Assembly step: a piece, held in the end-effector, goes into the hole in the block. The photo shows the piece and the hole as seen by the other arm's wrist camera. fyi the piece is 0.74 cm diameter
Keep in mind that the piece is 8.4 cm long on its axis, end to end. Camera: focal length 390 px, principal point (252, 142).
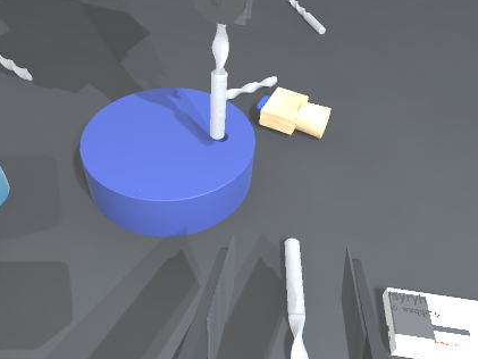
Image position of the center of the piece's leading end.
(217, 135)

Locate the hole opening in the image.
(219, 136)

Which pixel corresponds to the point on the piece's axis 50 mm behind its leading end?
(220, 48)

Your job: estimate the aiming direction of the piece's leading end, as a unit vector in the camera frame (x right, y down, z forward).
[-0.09, 0.75, 0.66]

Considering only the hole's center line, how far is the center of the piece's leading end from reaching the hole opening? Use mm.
9.4 mm

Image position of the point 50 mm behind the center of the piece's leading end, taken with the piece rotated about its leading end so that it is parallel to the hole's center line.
(220, 48)

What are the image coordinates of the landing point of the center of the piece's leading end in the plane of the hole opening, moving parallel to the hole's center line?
(216, 148)

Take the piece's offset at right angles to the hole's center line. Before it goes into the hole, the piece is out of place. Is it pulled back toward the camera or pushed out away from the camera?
Pulled back

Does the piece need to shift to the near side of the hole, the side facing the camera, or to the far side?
far

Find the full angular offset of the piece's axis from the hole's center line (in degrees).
0°
